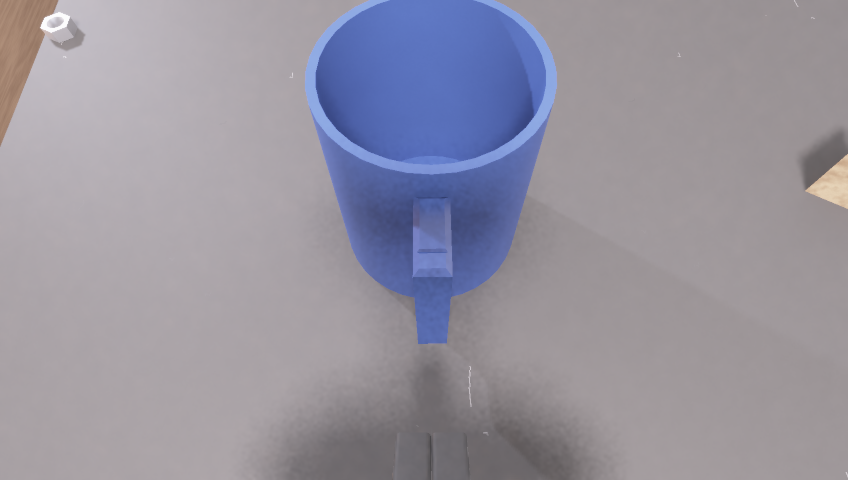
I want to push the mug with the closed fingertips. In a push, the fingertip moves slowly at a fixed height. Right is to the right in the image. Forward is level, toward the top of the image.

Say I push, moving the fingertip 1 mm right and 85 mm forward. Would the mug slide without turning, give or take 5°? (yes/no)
yes

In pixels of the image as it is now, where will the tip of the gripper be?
[431, 191]

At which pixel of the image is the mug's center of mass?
[430, 183]

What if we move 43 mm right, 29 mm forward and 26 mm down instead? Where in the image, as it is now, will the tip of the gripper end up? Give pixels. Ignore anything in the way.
[554, 367]

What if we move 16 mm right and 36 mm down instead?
[478, 461]

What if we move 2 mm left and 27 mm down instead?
[426, 459]

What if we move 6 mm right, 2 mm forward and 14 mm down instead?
[449, 449]

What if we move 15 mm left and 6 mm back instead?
[375, 473]

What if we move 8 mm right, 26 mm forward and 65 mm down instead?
[451, 400]

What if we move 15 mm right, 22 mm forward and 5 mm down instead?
[479, 373]
